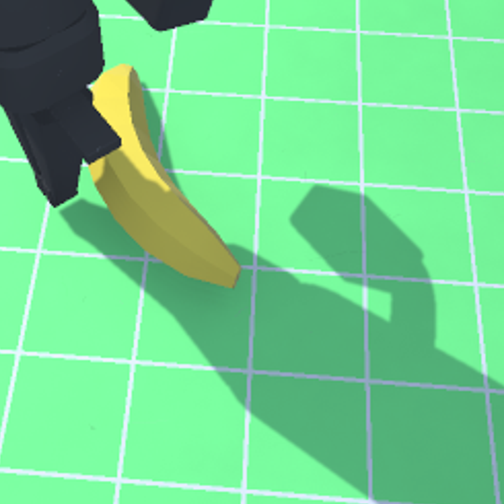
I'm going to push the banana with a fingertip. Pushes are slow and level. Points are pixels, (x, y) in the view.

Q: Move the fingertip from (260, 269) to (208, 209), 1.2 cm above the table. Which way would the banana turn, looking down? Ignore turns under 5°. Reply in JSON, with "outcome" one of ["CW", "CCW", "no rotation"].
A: {"outcome": "no rotation"}
